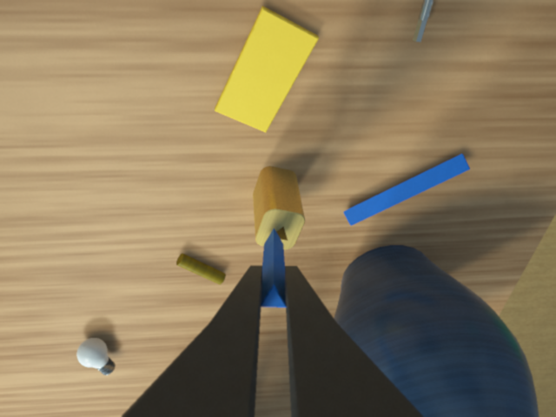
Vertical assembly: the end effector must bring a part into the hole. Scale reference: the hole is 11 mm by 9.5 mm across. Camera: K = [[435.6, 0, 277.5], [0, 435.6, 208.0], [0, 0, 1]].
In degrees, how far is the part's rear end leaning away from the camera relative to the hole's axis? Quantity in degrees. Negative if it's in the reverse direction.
-27
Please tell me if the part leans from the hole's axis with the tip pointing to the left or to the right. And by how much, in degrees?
right, 2 degrees
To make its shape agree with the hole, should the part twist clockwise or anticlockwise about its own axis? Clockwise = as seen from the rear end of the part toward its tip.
clockwise
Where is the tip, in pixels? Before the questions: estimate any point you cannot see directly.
[273, 238]
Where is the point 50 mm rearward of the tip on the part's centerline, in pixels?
[273, 272]
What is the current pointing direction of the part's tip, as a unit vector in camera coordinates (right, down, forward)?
[-0.01, -0.22, 0.98]
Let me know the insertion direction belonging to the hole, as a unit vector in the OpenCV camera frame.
[-0.08, -0.63, 0.77]
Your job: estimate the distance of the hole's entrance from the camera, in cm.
23.6 cm
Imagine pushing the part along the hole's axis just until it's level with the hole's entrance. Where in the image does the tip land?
[273, 235]
